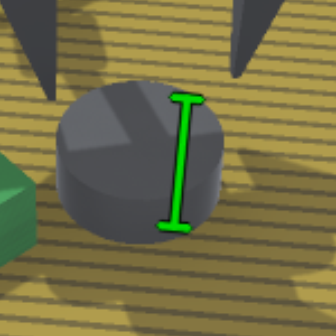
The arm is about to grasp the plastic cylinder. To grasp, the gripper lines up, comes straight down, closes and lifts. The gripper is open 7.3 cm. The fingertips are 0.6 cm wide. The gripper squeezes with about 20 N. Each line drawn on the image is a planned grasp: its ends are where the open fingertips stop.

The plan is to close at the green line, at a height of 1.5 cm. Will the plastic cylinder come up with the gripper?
Yes
